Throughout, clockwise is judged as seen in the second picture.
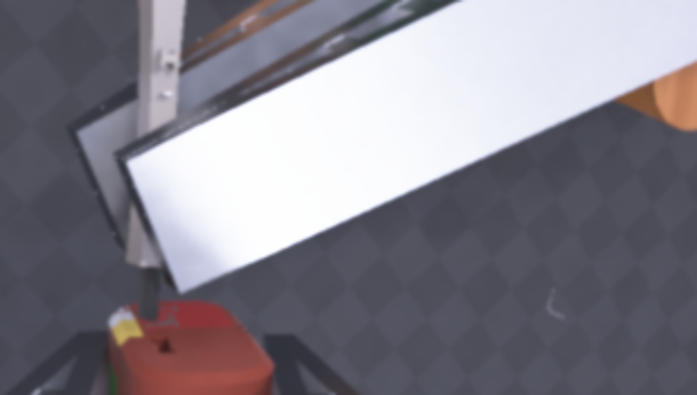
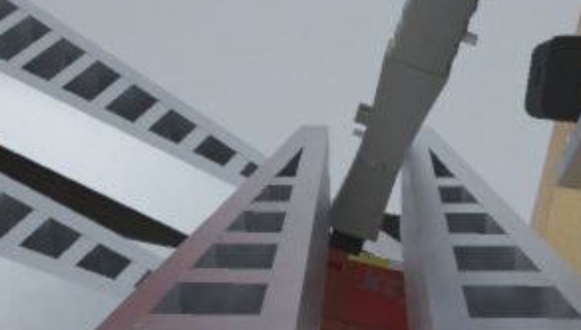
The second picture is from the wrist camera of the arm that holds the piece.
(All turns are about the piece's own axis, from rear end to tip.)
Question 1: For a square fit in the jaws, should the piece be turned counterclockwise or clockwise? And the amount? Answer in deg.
12 deg counterclockwise
